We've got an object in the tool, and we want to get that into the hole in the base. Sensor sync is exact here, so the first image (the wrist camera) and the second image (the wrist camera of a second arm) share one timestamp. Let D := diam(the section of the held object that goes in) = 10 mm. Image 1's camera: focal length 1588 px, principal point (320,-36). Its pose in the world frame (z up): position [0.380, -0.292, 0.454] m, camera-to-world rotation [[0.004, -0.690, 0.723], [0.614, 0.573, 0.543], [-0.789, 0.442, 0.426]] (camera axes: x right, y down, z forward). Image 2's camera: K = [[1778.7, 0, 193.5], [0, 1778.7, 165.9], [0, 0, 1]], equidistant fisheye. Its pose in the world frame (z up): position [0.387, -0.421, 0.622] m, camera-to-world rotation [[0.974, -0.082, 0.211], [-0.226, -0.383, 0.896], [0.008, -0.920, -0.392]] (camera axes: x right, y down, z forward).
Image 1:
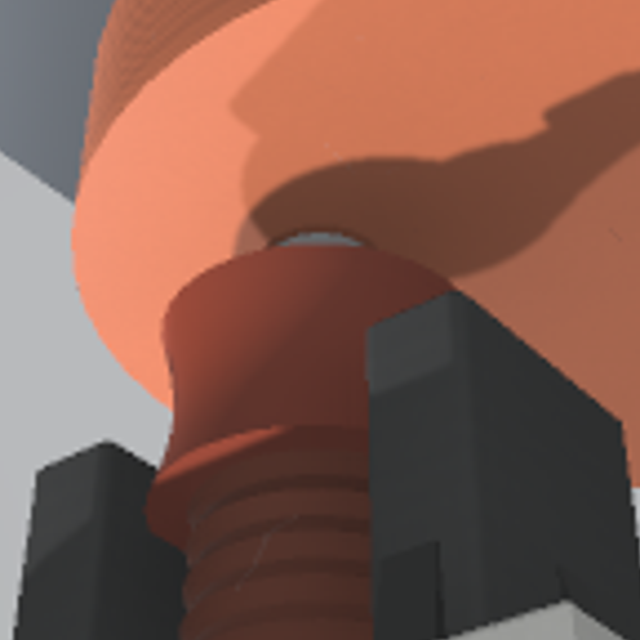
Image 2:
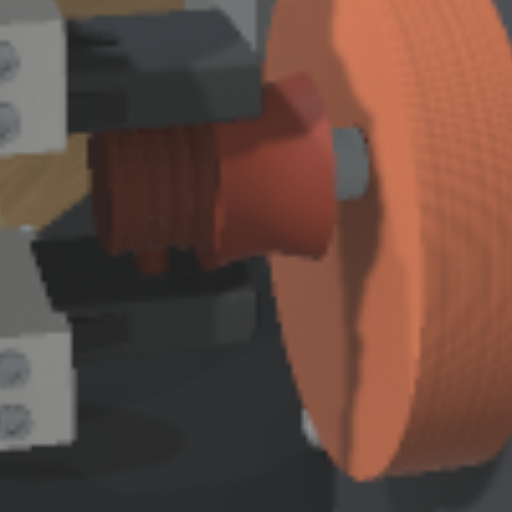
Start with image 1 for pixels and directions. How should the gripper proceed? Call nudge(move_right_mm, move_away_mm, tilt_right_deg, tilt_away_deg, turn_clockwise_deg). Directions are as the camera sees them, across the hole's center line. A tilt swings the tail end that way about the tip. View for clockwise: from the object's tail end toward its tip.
nudge(0.0, 0.0, 0, 0, 0)
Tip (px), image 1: (320,266)
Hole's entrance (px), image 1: (320,262)
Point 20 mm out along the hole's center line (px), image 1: (319,475)
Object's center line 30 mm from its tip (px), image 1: (318,607)
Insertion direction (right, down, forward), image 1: [0.00, -0.69, 0.72]
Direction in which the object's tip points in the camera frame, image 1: [0.01, -0.69, 0.72]
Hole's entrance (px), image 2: (360,161)
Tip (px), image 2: (357,161)
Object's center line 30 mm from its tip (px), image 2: (149,179)
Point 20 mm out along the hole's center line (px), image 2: (223,173)
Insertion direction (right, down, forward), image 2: [0.97, -0.08, 0.21]
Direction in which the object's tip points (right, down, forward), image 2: [0.97, -0.08, 0.21]
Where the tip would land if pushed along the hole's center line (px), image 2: (360,161)
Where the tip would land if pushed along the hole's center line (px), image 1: (320,262)
